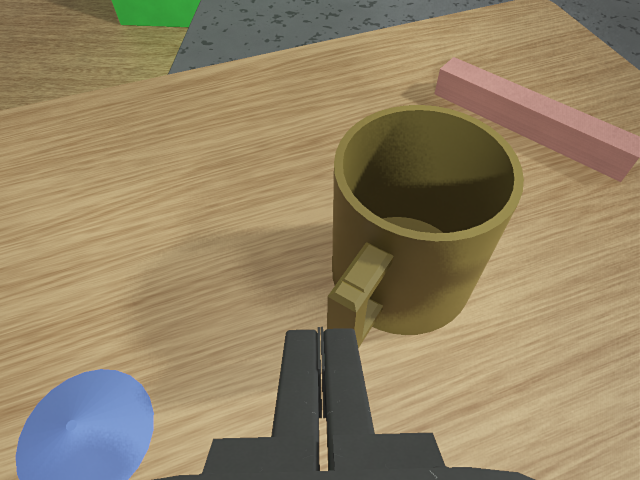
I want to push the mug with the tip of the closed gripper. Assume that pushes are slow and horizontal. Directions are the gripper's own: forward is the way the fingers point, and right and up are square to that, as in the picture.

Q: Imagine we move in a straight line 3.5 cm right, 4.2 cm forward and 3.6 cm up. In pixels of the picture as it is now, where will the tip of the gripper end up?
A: (406, 211)

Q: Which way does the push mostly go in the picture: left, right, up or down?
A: up

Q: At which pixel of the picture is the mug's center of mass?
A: (404, 242)

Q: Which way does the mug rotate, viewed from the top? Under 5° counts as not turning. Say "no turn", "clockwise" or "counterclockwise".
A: no turn

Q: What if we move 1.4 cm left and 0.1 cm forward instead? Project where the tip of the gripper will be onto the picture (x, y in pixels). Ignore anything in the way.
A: (276, 348)

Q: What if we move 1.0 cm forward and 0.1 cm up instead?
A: (320, 331)

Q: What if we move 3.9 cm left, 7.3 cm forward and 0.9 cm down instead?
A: (236, 296)

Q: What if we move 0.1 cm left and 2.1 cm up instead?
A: (317, 287)

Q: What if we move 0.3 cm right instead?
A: (330, 348)

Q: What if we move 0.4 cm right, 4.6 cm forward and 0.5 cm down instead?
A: (330, 306)

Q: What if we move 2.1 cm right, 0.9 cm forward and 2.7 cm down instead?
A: (381, 405)

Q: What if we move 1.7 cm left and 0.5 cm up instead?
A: (265, 336)
